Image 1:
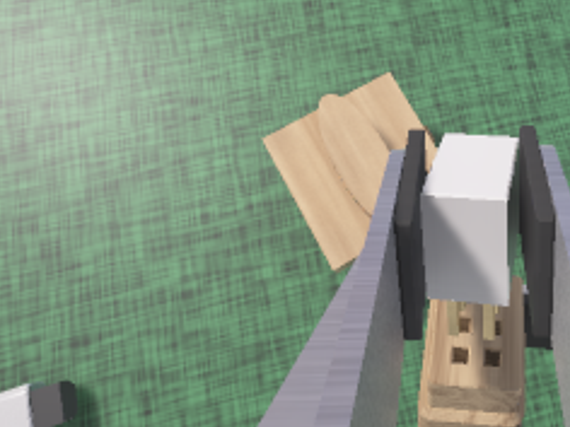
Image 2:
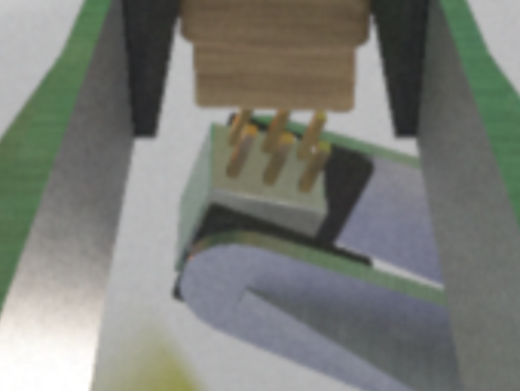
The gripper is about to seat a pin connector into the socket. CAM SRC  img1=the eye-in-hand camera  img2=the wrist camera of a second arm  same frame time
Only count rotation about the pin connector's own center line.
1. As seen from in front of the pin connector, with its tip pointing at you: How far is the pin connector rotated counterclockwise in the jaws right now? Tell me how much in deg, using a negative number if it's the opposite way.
10
